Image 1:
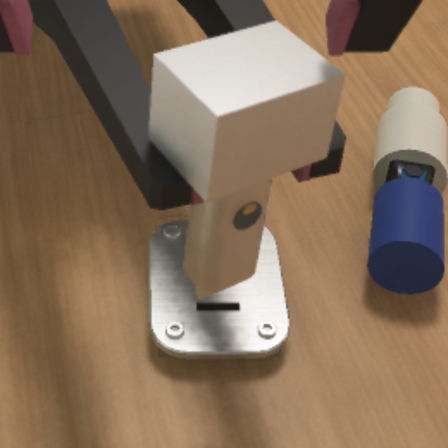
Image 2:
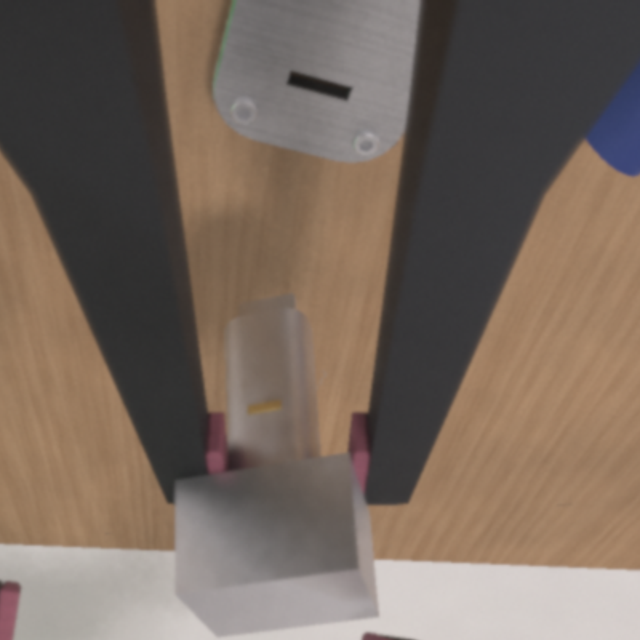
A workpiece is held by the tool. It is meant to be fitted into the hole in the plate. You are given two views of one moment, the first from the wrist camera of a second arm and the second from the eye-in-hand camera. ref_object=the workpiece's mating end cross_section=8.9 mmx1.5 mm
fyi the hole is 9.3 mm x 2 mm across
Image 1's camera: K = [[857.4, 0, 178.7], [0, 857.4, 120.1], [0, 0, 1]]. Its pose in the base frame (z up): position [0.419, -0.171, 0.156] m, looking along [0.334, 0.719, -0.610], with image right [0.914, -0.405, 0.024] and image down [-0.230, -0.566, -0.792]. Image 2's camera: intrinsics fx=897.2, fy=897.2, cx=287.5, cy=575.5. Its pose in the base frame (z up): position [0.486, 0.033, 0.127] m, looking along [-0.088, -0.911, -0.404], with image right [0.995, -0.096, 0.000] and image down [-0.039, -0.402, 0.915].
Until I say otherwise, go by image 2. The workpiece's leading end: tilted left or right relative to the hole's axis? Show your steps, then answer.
Leading end at [267, 301]
50 mm back along its center line: [281, 602]
If it were straight, that would be at [263, 601]
The difference has a component of 17.9 px right
At about 7.57 px/mm, that's 17.9 / 7.57 = 2.4 mm
Its tail end leans asin(2.4 / 50) = 3° that way, so its leading end points left
=> Left
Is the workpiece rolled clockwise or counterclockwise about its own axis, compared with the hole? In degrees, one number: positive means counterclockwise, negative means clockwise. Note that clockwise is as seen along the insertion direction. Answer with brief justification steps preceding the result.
Across its leading end, its midline runs from [241, 306] to [293, 295]
Matched to the hole, that would run from [240, 296] to [293, 305]
So it's rolled about 30° counterclockwise
=> 30
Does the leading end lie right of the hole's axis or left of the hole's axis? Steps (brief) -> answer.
Leading end at [267, 301], hole at [319, 86]
Gap along the axis ≈ 26.4 mm
Pushed straight in, it lands at [268, 175]
Its miss has a component of 51.0 px left
Scale that way ≈ 6.34 px/mm
Offset = 51.0 / 6.34 = 8.0 mm
=> Left
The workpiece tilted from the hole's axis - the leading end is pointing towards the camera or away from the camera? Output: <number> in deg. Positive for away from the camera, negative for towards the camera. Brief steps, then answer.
If it were straight, the workpiece would be seen about 49° from end-on
It's seen about 50° from end-on
Its tail end leans 50 - 49 = 1° away from the camera, so its leading end points towards the camera
=> -1
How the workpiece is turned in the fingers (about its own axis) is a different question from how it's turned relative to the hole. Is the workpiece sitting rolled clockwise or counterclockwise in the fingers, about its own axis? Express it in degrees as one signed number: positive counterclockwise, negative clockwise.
13
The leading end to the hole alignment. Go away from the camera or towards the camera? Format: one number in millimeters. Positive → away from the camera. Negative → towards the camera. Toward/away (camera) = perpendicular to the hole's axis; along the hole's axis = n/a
-16.4
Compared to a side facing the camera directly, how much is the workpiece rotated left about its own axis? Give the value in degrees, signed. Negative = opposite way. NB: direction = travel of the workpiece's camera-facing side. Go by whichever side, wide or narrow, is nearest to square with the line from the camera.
13
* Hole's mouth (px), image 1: [218, 306]
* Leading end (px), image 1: [216, 288]
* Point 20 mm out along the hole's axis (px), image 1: [223, 243]
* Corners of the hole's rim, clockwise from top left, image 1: [197, 303], [238, 303], [239, 310], [197, 310]
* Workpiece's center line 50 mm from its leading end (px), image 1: [249, 67]
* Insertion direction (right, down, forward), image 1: [-0.02, 0.79, 0.61]
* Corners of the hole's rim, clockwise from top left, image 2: [291, 71], [351, 88], [346, 99], [287, 83]
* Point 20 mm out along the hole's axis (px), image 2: [321, 184]
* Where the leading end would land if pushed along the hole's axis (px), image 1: [210, 375]
